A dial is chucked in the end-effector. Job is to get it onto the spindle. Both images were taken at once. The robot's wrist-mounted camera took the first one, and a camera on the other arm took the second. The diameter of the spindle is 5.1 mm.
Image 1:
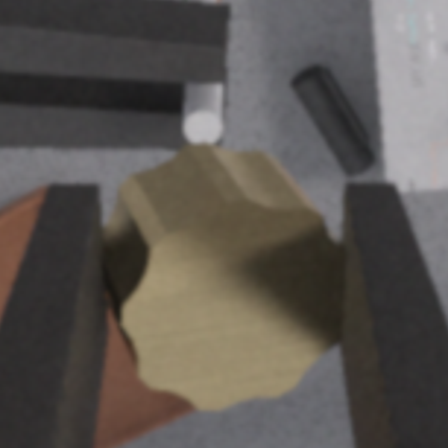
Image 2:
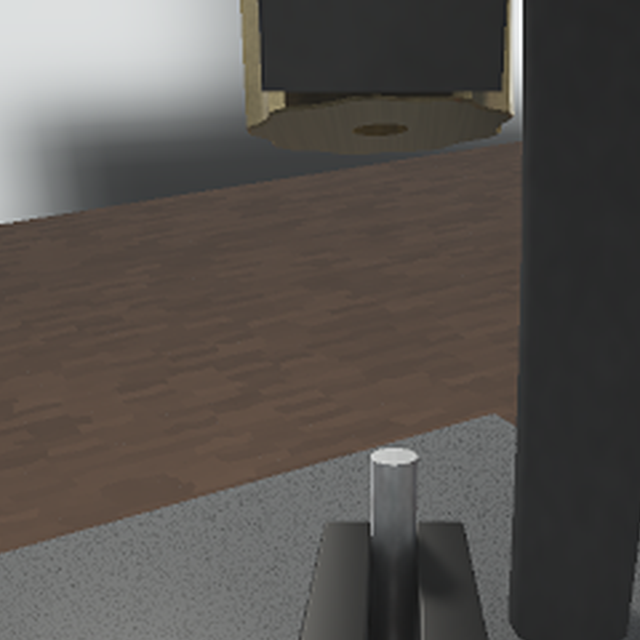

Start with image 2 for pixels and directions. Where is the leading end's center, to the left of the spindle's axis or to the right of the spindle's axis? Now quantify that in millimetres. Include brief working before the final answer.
Leading end at (380, 130), spindle at (393, 456)
Gap along the axis ≈ 33.0 mm
Pushed straight on, it lands at (381, 457)
Its miss has a component of 12.2 px left
Scale that way ≈ 9.21 px/mm
Offset = 12.2 / 9.21 = 1.3 mm
So: 1.3 mm left

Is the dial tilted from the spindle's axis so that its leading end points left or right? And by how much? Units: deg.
2° right

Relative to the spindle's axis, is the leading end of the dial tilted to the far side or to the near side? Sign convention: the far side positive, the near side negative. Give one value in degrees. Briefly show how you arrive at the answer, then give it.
If it were straight, the dial would be seen about 85° from end-on
It's seen about 101° from end-on
Its rear end leans 101 - 85 = 16° to the far side, so its leading end points to the near side
So: -16
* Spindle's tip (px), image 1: (203, 128)
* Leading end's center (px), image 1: (202, 242)
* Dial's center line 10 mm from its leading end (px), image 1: (229, 286)
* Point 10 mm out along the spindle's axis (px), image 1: (203, 161)
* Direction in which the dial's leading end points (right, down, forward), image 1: [-0.31, -0.44, 0.85]
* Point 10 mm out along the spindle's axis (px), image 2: (394, 366)
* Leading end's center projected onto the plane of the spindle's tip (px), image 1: (201, 119)

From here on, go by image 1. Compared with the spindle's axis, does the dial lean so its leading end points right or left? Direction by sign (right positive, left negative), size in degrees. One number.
-17

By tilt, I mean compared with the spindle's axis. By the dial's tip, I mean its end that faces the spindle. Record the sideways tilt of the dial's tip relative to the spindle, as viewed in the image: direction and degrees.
Left, 17°
